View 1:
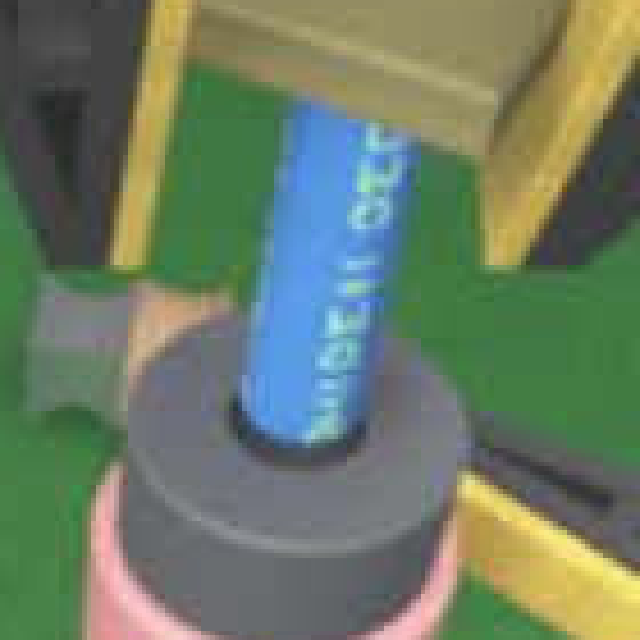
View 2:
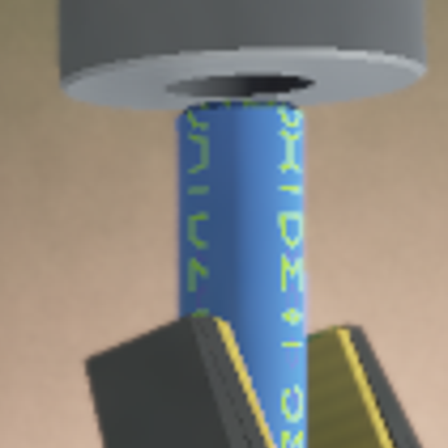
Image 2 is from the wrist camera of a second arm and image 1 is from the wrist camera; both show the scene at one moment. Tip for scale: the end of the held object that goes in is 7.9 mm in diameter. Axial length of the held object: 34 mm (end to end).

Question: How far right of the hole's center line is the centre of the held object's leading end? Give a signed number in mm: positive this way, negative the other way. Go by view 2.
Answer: 0.0
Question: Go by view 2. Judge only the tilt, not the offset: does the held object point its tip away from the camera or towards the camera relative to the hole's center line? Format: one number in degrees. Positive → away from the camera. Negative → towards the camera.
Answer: 0
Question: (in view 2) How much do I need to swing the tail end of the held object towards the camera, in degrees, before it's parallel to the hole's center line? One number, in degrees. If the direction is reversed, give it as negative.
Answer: 0
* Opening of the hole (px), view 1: [297, 419]
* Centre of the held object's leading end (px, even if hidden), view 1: [300, 404]
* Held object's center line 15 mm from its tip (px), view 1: [337, 224]
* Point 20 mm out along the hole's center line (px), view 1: [347, 175]
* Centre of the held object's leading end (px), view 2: [238, 107]
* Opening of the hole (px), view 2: [238, 86]
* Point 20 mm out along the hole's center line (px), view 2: [241, 398]
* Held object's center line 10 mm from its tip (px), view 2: [240, 263]
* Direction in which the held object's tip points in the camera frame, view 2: [-0.01, -1.00, 0.00]
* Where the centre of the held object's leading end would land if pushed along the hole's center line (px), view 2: [238, 86]
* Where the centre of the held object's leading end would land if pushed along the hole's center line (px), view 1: [297, 419]
